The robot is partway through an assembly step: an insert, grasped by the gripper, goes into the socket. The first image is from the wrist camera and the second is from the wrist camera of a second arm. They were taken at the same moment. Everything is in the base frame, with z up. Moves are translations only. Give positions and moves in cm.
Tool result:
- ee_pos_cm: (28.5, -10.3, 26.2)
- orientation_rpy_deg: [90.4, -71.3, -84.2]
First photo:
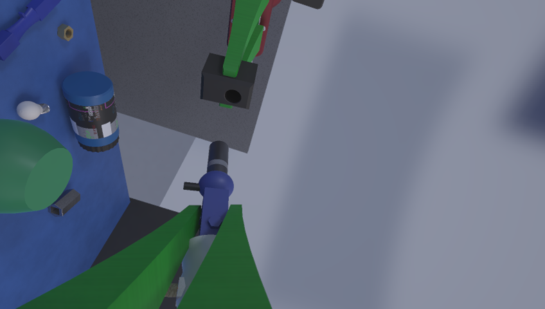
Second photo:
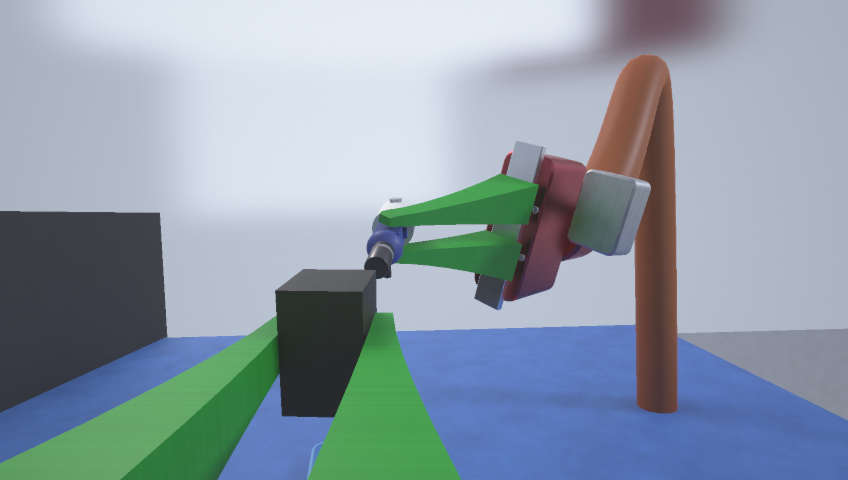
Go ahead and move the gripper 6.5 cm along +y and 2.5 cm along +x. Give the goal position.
(31.0, -3.8, 26.2)
